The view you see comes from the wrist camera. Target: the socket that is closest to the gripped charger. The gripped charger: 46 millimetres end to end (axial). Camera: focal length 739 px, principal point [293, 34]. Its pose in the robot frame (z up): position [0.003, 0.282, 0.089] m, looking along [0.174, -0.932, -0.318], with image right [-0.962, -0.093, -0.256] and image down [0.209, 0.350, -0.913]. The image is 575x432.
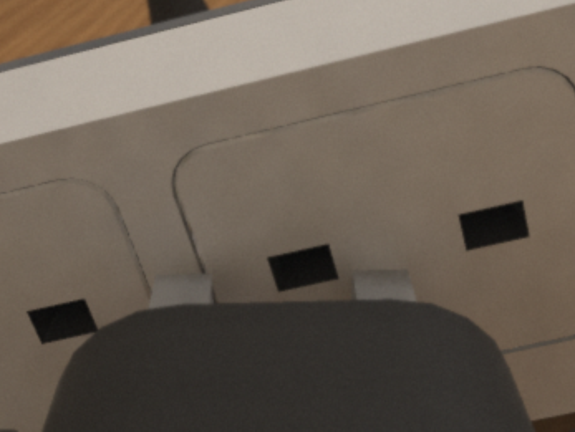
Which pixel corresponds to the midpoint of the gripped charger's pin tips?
[282, 283]
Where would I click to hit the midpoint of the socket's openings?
[397, 247]
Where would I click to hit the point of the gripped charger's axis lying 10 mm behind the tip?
[284, 349]
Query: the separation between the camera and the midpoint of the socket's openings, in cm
8.7 cm
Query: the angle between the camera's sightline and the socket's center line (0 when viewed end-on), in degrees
36.0
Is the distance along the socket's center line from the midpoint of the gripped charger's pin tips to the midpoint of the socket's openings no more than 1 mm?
yes
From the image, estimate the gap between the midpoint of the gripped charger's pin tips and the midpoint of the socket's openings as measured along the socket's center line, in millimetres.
0.7
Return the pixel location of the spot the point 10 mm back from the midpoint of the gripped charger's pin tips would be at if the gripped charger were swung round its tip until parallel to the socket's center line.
[280, 347]
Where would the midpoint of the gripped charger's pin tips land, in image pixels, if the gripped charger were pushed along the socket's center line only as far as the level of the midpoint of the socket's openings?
[282, 279]
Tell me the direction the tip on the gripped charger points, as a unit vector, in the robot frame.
[0.12, -0.99, 0.03]
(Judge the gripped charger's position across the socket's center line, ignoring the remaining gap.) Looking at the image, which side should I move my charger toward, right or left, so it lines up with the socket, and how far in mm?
Right, 13.4 mm
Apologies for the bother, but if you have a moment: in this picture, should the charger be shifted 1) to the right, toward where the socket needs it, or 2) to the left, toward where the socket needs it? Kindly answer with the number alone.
1
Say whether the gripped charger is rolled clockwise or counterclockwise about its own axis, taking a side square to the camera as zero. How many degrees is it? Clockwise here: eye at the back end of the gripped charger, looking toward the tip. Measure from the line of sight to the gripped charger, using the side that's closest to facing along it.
1.3° clockwise
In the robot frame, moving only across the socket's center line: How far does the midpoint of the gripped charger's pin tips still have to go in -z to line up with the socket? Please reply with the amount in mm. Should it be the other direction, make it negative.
-0.9
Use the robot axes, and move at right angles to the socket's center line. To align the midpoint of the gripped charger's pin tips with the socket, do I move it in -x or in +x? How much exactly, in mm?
13.6 mm -x
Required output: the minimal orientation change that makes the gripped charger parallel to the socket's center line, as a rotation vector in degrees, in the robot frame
[2, 0, -2]
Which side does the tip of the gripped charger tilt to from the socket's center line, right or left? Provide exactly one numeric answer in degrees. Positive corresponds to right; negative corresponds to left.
-1.9
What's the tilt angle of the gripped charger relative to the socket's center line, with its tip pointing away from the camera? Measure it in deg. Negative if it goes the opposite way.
-1.5
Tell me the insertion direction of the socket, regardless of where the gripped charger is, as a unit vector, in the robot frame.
[0.10, -1.00, 0.00]
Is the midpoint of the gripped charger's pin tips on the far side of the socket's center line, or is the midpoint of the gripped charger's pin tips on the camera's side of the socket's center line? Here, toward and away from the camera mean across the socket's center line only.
far side
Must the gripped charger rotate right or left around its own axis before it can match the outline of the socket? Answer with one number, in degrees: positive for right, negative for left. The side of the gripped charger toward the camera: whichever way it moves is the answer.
-14.8
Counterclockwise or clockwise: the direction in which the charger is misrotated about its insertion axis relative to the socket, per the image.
clockwise
